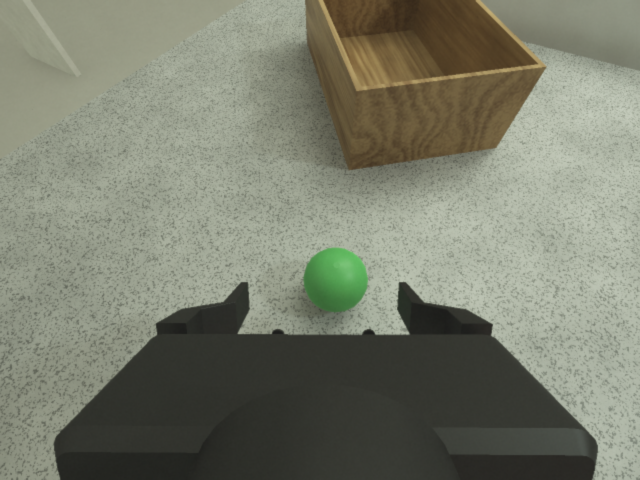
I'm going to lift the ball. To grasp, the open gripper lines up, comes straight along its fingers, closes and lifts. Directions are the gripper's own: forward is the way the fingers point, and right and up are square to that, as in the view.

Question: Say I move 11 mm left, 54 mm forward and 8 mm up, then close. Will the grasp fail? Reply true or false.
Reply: true
